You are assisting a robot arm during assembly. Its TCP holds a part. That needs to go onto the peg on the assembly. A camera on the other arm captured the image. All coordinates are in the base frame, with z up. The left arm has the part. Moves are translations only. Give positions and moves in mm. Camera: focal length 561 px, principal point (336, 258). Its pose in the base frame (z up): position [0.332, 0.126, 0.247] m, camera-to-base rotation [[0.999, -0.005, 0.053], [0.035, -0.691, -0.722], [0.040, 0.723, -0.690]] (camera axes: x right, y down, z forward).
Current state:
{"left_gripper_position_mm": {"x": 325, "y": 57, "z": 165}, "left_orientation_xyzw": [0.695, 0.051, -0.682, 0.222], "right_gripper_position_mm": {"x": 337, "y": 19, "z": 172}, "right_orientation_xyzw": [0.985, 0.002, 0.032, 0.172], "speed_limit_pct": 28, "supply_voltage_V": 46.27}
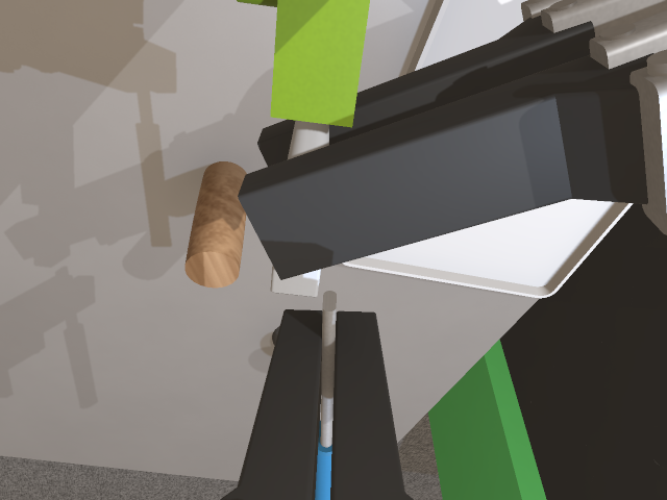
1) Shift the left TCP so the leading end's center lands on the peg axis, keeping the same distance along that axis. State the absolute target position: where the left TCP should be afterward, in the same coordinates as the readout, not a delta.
{"x": 332, "y": 58, "z": 169}
